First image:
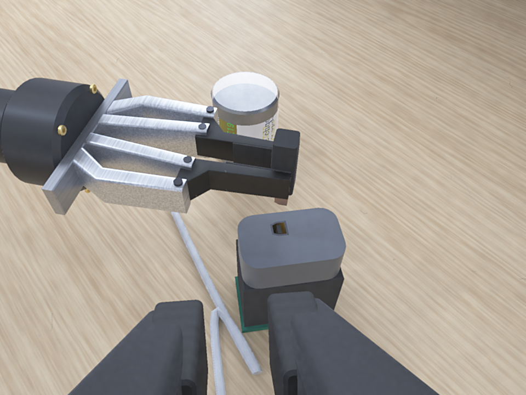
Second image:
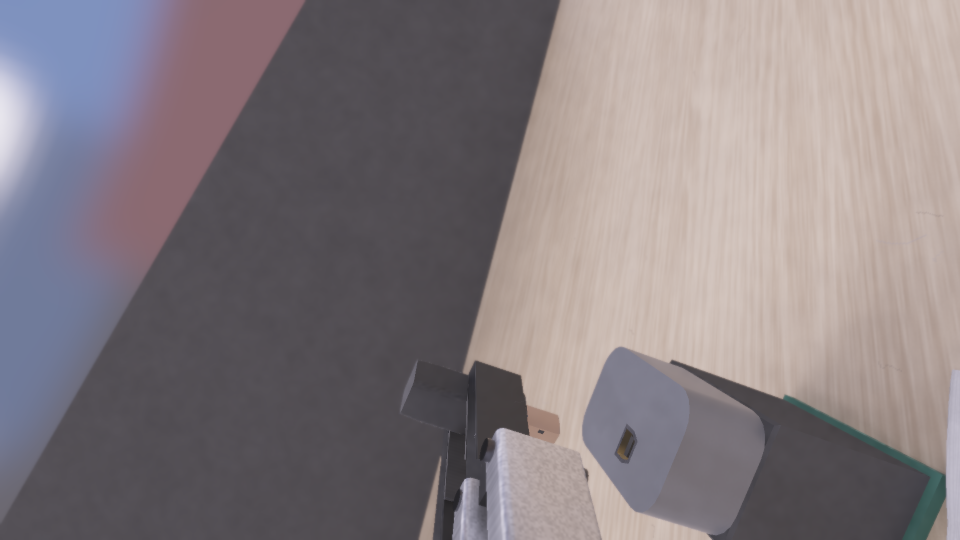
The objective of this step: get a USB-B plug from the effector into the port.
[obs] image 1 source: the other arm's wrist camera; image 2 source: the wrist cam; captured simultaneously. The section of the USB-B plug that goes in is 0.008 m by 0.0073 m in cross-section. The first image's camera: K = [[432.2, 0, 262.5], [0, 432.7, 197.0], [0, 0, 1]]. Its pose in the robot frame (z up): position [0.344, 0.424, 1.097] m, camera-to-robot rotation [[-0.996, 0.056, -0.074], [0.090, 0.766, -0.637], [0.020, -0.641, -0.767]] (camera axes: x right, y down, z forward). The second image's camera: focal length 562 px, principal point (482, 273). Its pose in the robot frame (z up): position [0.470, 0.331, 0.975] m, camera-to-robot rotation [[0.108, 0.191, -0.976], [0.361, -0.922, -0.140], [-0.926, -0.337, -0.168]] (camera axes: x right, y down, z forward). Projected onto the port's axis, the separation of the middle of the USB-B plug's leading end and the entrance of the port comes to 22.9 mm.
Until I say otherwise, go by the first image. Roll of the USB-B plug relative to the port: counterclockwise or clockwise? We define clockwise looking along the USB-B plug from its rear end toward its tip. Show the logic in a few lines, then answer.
Across its tip, its midline runs from (275, 198) to (287, 200)
Matched to the port, that would run from (275, 200) to (287, 199)
So it's rolled about 20° clockwise
Final answer: Clockwise

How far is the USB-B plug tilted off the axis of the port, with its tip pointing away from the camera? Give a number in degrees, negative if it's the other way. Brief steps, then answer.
Tip at (281, 199)
30 mm back along its center line: (284, 162)
If it were straight, that would be at (284, 162)
The difference has a component of 0.0 px away from the camera
At about 1.4 px/mm, that's 0.0 / 1.4 = 0.0 mm
Its rear end leans asin(0.0 / 30) = 0° that way
Final answer: 0

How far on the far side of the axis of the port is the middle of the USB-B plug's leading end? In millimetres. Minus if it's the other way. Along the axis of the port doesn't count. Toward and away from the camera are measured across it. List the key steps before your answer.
The first image: tip at (281, 199), port at (279, 228)
The second image: tip at (554, 433), port at (626, 445)
Let g be the gap along the axis, d the offset away from the first image's camera, and s the offset to the right in the first image
s ≈ -0.1 mm
In the first image it looks 16.2 mm out along the axis: 0.59 g + 0.81 d = 16.2
In the second image it looks 21.0 mm out along the axis: 0.88 g + 0.24 d + 0.41 s = 21.0
Solving: g = 23.0 mm, d = 3.2 mm
Final answer: +3.2

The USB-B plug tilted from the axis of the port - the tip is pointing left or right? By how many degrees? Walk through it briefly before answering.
Tip at (281, 199)
30 mm back along its center line: (284, 162)
If it were straight, that would be at (284, 162)
The difference has a component of 0.0 px left
At about 1.96 px/mm, that's 0.0 / 1.96 = 0.0 mm
Its rear end leans asin(0.0 / 30) = 0° that way
Final answer: 0°

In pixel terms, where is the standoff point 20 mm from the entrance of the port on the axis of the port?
(281, 207)

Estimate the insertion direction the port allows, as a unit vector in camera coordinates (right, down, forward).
[-0.02, 0.64, 0.77]

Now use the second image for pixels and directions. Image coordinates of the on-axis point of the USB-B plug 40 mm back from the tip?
(429, 393)

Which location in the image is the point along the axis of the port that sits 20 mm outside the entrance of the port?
(567, 426)

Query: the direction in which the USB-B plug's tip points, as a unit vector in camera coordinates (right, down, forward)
[0.93, 0.34, 0.17]

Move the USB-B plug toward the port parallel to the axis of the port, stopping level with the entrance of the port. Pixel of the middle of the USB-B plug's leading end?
(621, 454)

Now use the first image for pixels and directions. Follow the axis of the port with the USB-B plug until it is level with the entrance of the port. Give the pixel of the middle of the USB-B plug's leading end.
(279, 223)

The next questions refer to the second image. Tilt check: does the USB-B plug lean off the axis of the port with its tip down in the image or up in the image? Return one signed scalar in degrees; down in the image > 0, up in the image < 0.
0
